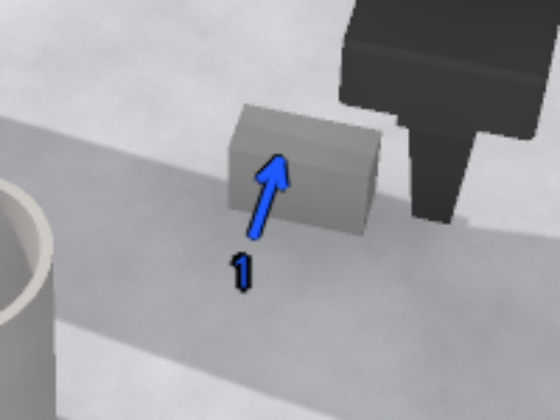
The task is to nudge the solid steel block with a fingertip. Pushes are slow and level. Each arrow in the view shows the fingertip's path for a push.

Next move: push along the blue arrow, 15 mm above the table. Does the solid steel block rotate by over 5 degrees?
Yes
